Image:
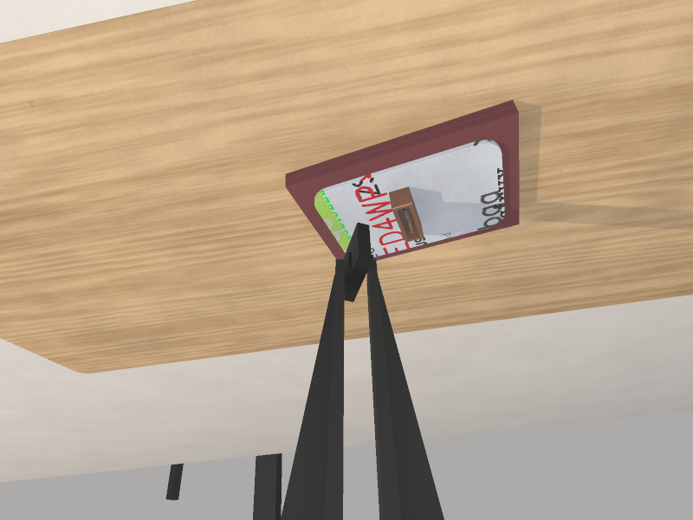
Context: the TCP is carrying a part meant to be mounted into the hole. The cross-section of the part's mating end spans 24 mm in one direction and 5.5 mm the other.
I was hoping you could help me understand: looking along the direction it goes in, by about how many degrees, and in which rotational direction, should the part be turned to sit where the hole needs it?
37° counterclockwise
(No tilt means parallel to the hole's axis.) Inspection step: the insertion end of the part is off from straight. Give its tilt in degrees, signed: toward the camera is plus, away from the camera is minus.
-16°
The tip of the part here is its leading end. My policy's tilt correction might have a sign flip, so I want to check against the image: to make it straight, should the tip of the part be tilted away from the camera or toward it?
The tip should be tilted toward the camera.
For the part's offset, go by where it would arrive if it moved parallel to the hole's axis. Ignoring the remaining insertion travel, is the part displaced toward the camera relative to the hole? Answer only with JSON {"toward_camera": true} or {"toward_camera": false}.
{"toward_camera": true}
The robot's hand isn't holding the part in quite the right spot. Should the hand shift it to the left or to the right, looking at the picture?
It should shift it to the right.
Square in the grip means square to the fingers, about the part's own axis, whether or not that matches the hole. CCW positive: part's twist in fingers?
-17°
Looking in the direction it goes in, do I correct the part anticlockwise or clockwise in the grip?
anticlockwise
